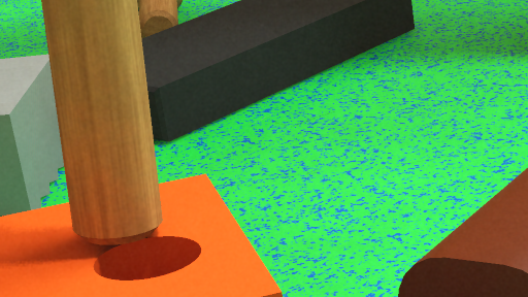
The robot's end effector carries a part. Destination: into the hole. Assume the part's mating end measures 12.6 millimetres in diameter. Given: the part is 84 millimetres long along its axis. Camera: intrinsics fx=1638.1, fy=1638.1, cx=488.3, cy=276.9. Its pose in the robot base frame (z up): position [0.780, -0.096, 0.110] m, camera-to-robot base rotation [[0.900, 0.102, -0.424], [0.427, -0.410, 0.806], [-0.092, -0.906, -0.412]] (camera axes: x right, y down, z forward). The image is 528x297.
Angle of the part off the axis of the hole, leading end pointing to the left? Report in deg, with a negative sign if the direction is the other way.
4

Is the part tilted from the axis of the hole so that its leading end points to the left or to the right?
left

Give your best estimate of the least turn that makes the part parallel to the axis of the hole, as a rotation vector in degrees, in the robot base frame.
[4, -1, 0]

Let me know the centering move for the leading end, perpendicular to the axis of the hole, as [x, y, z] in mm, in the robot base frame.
[8.2, -4.6, 0.0]

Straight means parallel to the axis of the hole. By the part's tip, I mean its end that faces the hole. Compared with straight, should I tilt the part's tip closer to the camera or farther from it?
Farther from the camera.

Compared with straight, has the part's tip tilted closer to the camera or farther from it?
Closer to the camera.

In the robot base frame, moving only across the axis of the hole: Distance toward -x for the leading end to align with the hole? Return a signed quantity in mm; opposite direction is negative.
-8

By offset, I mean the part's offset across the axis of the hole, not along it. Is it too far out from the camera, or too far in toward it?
Too far out from the camera, 9 mm.

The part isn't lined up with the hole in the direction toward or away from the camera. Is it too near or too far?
Too far

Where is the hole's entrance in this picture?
(147, 257)

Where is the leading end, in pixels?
(119, 233)

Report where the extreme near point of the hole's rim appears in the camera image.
(152, 277)

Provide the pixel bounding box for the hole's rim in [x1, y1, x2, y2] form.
[93, 236, 201, 280]

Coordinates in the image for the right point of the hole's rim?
(201, 247)

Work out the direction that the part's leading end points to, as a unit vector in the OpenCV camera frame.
[0.04, 0.93, 0.36]

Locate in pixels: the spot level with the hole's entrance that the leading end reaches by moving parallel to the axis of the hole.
(120, 239)

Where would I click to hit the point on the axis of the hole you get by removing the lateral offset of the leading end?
(146, 252)
